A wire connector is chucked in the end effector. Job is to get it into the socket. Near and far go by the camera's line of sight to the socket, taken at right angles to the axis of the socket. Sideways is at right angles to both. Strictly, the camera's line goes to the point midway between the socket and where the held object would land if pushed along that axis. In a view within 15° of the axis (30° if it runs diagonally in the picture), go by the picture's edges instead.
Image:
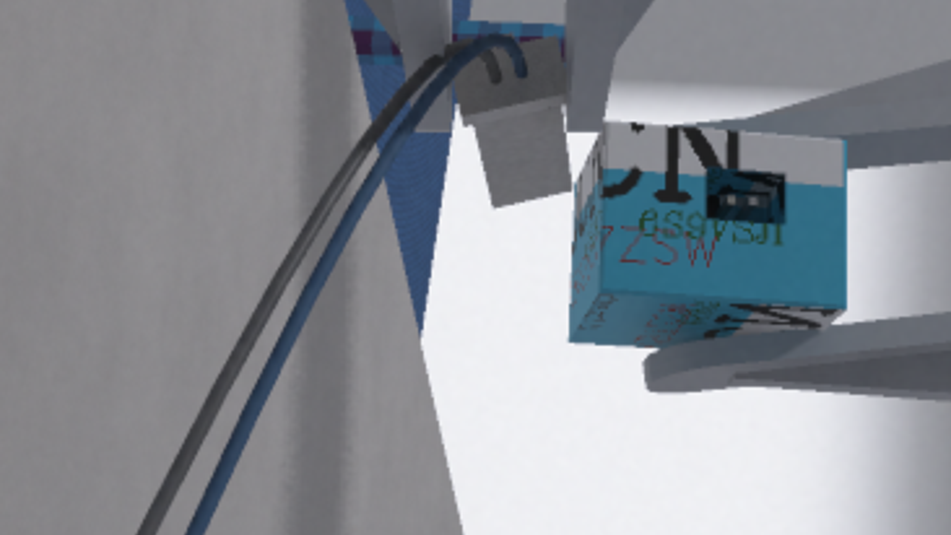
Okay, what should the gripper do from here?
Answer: Swing the wire connector's back end 11° to the right, pivoting on its tip. Roll it 15° clockwise, as seen from its back end. Shift the wire connector 17.4 mm to the right and 11.2 mm away from the viewer. Then guide it straight in.
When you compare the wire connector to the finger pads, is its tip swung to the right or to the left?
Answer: Right
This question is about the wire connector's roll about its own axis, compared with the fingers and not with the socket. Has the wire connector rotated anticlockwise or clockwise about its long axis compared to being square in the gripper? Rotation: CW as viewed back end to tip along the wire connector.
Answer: Anticlockwise
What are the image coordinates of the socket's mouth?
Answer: [745, 195]
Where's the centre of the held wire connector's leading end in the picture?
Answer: [527, 177]
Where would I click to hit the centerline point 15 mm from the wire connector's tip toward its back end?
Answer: [514, 107]
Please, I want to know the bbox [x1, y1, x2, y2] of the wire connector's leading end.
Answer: [482, 144, 573, 210]
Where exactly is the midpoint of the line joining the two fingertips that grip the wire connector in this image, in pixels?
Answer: [508, 78]
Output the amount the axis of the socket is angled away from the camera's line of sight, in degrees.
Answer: 21°
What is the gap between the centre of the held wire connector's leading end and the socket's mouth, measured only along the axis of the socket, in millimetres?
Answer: 7.4 mm
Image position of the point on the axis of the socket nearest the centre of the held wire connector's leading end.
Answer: [763, 171]
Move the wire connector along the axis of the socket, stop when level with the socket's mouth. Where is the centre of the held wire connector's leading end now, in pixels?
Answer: [518, 201]
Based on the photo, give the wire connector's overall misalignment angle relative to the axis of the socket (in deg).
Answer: 11°
